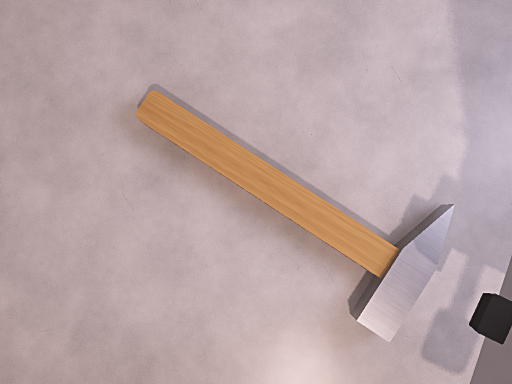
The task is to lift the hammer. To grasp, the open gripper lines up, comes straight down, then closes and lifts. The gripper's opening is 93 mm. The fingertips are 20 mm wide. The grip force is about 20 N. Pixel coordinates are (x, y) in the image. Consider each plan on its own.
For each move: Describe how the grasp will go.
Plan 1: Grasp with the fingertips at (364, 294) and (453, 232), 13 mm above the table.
A finger hits the hammer on the way in.
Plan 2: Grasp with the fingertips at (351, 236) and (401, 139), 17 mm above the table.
A finger hits the hammer on the way in.
